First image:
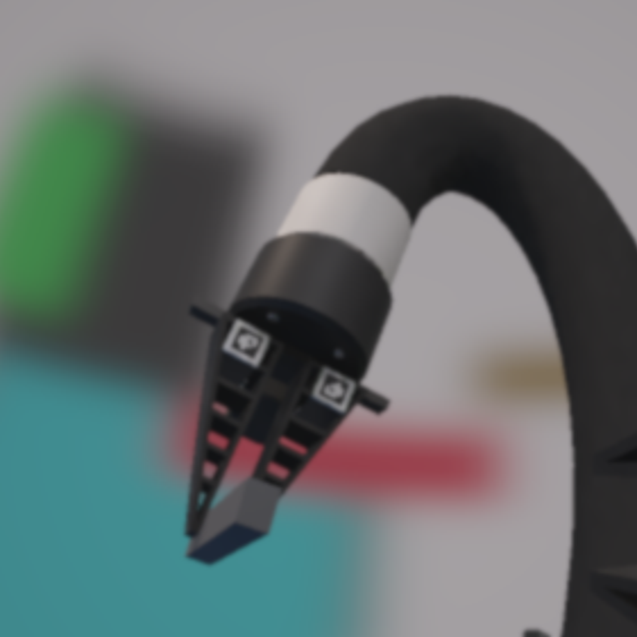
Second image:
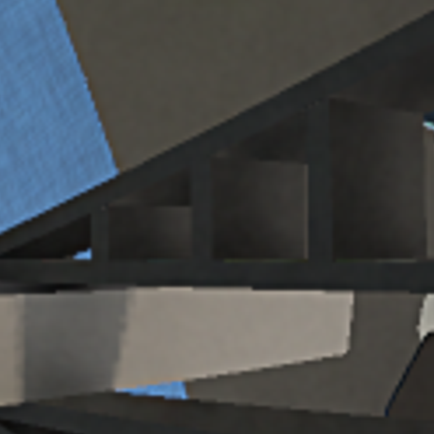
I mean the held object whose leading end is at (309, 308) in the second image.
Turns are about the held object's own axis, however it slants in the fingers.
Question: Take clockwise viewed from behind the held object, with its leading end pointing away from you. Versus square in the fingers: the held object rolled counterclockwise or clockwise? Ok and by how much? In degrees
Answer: clockwise, 6°

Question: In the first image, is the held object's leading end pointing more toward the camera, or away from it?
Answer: toward

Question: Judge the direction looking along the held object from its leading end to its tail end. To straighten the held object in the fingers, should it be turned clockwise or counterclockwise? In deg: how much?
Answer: clockwise, 6°
